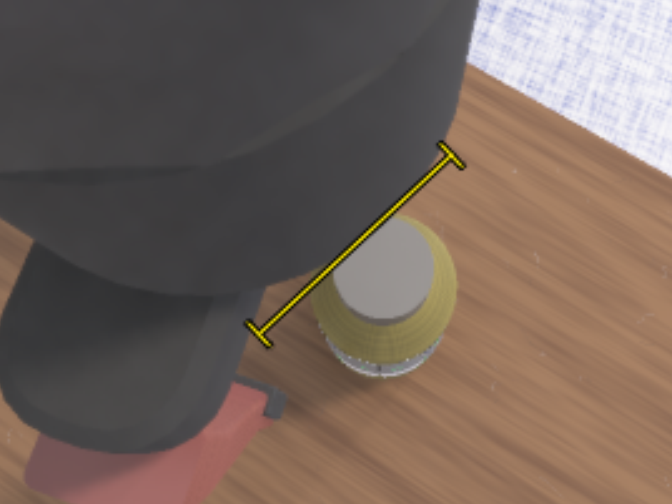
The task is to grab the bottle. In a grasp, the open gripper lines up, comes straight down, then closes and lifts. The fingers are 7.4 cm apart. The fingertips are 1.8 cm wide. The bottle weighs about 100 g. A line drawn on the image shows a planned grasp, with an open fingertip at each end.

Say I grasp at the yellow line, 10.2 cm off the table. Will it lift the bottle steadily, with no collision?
Yes.
